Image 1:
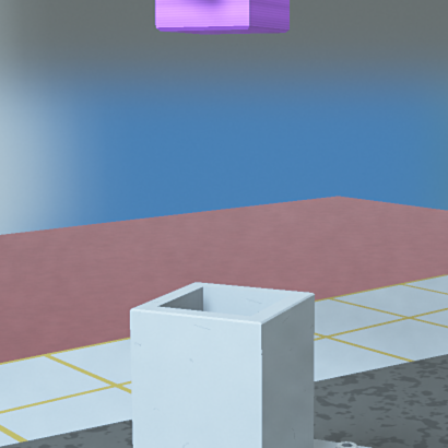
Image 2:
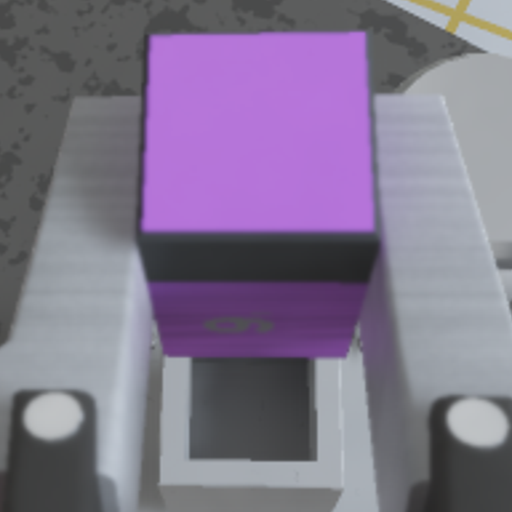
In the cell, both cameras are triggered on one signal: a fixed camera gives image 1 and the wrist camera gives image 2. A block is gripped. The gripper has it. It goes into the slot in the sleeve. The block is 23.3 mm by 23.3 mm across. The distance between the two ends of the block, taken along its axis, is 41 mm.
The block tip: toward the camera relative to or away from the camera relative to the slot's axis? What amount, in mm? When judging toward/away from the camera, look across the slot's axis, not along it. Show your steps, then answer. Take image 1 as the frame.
Image 1: bottom at [224, 32], slot at [225, 300]
Image 2: bottom at [254, 274], slot at [250, 395]
Let g be the gap along the axis, d the offset away from image 1's camera, and s the offset to the right in image 1
s ≈ 0.2 mm
In image 1 it looks 62.3 mm out along the axis: 0.97 g + 0.22 d = 62.3
In image 2 it looks -0.1 mm across the axis (right is positive): -0.88 d - 0.47 s = -0.1
Solving: g = 64.2 mm, d = 0.0 mm
Final answer: 0.0 mm
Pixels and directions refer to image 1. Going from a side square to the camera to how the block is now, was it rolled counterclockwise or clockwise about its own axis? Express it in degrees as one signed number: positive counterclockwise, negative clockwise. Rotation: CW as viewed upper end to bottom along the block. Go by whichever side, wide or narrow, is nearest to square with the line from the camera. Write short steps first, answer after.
Across its bottom, its midline runs from [182, 32] to [267, 31]
Square to the camera, that would run from [177, 32] to [271, 32]
So it's rolled about 25° clockwise
Final answer: -25
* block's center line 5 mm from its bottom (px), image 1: [224, 10]
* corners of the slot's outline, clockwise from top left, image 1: [156, 306], [202, 286], [290, 294], [250, 316]
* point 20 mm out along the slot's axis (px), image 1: [224, 219]
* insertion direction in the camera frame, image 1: [0.00, 0.98, 0.18]
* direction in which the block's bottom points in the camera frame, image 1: [0.00, 0.99, 0.17]
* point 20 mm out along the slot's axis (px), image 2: [251, 366]
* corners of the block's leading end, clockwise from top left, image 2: [175, 200], [334, 199], [339, 354], [170, 352]
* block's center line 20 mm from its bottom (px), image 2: [255, 214]
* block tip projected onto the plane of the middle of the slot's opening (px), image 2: [249, 394]
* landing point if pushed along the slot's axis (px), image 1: [226, 300]
